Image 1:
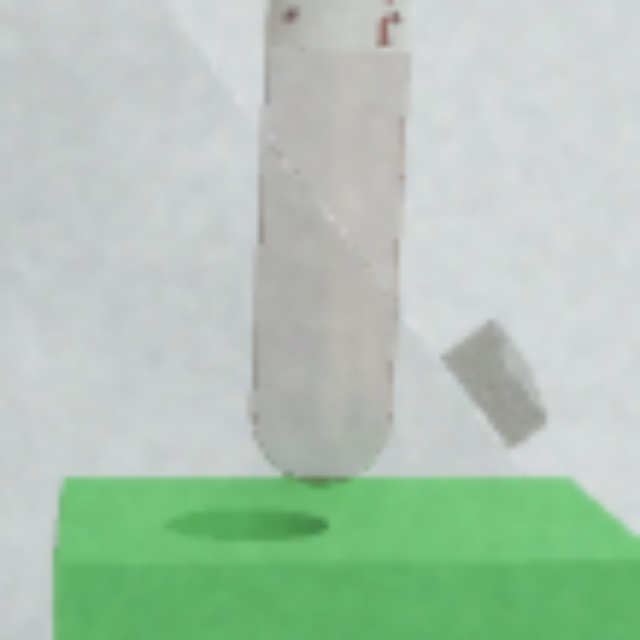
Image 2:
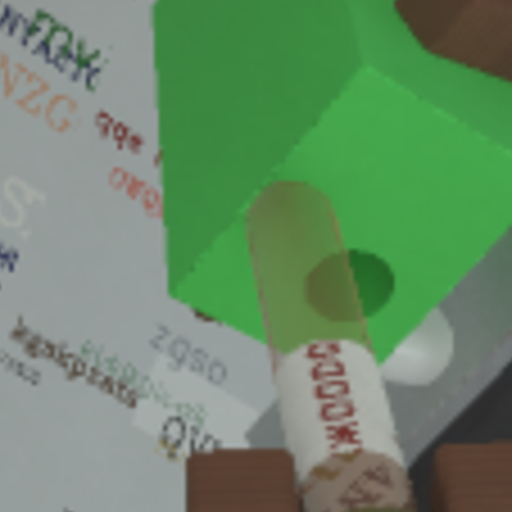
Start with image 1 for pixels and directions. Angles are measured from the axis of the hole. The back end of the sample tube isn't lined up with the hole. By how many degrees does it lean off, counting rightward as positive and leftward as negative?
+2°
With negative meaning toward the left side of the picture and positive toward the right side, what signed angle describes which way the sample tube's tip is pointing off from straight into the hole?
-2°
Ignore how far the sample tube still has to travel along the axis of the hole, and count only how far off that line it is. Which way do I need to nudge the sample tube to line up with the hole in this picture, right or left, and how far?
Left, 4.9 mm
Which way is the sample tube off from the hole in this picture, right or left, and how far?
Right, 4.9 mm
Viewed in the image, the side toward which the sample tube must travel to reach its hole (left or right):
Left
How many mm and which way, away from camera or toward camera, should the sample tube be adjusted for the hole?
14.4 mm toward the camera.
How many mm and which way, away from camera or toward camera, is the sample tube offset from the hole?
14.4 mm away from the camera.
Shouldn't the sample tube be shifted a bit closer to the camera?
Yes
